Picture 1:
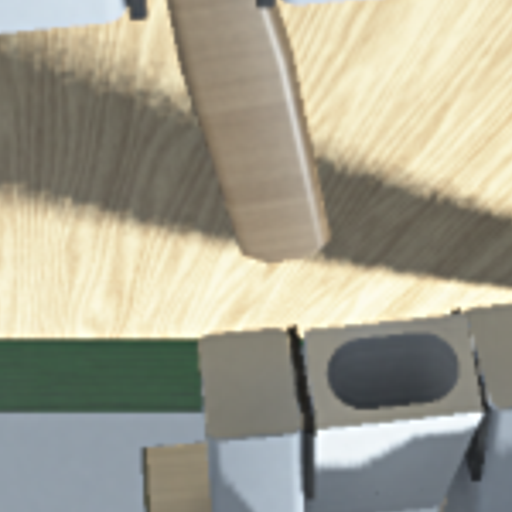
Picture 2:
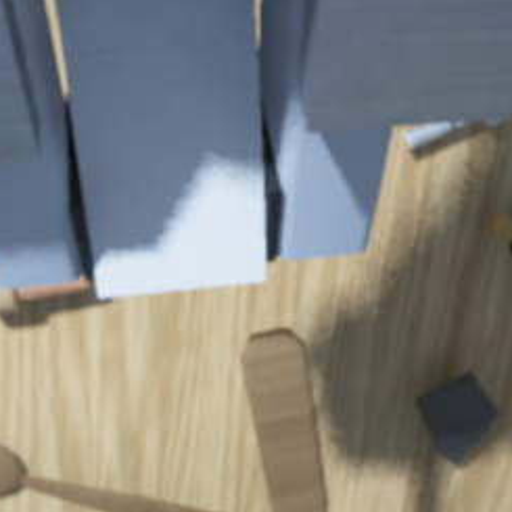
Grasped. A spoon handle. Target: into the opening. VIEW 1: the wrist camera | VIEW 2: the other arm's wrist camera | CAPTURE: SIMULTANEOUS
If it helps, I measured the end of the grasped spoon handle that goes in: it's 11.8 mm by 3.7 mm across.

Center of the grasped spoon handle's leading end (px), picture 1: (287, 253)
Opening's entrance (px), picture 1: (393, 370)
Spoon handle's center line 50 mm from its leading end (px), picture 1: (232, 43)
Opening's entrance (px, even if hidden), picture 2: (178, 259)
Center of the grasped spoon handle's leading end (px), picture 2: (269, 334)
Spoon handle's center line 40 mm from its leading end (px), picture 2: (296, 486)
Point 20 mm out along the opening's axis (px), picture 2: (187, 364)
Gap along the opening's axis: 22.8 mm
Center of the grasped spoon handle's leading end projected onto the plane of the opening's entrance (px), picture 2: (267, 219)
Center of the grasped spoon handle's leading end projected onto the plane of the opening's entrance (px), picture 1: (283, 321)

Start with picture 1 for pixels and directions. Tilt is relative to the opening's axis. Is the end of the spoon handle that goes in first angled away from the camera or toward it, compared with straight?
away

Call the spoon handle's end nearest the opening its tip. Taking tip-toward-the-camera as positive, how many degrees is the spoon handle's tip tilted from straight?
-2 degrees

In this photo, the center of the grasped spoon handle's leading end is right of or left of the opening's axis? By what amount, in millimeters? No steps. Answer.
Left, 16.8 mm

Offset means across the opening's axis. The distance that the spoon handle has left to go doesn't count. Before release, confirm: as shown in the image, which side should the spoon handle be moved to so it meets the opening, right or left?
Right

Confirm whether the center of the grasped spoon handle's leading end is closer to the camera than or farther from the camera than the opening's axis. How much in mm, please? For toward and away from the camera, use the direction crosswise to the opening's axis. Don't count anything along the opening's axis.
Farther, 4.9 mm

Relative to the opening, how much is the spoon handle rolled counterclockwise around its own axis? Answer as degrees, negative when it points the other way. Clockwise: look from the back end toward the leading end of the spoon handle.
0

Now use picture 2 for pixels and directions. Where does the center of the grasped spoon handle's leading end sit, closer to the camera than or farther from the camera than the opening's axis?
Farther

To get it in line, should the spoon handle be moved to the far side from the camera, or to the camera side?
To the camera side, 10.6 mm.
